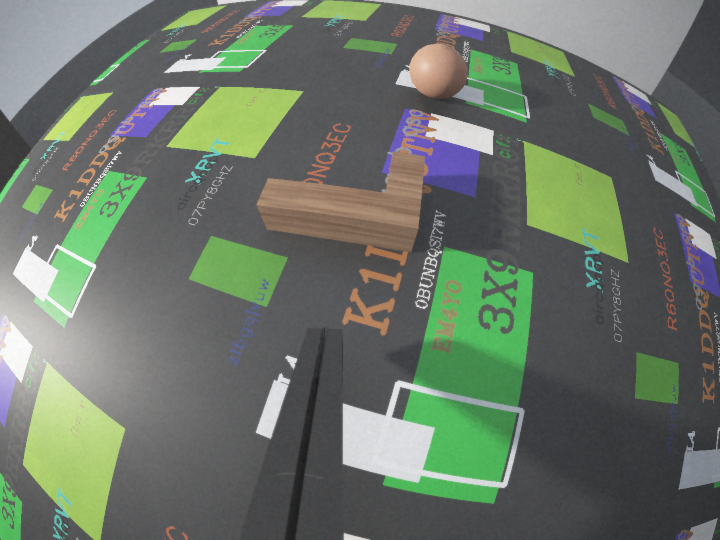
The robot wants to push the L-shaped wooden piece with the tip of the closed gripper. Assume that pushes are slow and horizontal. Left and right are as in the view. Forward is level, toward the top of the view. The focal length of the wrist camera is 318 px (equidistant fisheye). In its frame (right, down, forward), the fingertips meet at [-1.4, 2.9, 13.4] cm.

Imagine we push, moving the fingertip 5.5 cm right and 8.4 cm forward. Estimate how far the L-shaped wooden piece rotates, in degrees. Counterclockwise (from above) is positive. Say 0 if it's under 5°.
34

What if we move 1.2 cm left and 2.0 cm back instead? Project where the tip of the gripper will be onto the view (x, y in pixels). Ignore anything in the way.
[295, 382]
